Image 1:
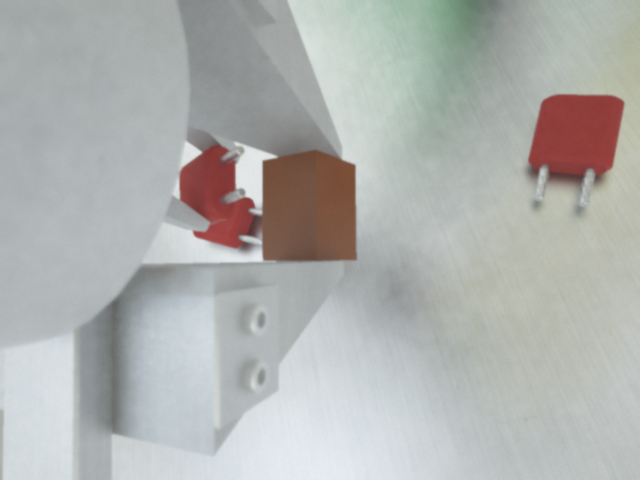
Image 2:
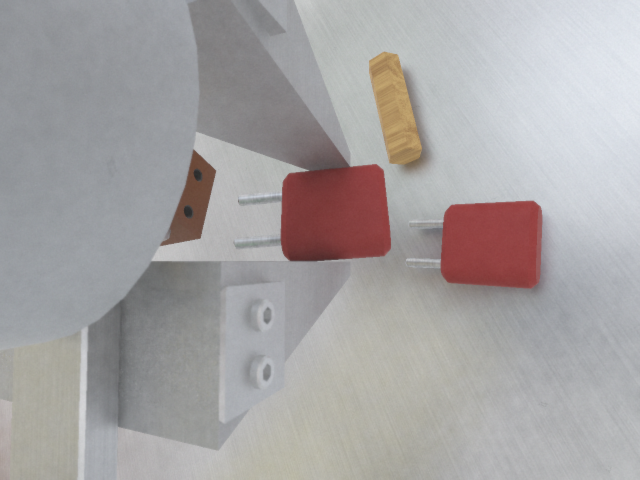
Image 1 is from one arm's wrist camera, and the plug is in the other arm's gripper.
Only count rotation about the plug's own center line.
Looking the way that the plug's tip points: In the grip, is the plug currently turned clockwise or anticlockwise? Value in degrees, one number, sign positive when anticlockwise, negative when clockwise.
-25
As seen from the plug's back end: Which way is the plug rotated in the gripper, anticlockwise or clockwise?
Clockwise
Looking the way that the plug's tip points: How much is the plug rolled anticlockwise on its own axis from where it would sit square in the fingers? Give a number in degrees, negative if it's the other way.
-25
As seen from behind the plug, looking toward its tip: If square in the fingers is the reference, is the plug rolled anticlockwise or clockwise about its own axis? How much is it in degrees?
Clockwise, 25 degrees
